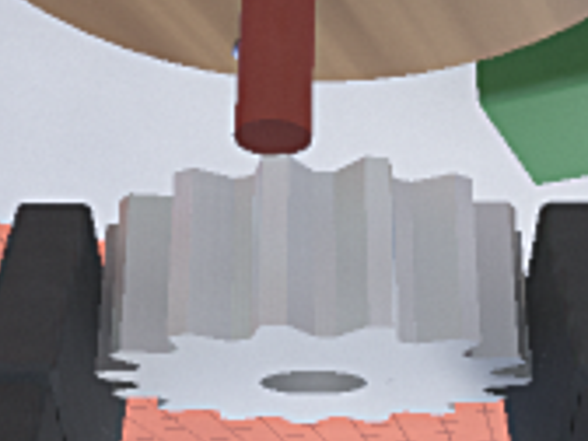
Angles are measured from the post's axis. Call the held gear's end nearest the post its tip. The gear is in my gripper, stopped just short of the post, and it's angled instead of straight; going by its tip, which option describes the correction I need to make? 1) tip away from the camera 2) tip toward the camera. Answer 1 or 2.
1
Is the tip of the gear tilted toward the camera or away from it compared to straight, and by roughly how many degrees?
Toward the camera, 3°
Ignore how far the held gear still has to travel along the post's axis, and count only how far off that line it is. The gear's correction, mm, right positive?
-3.8 mm
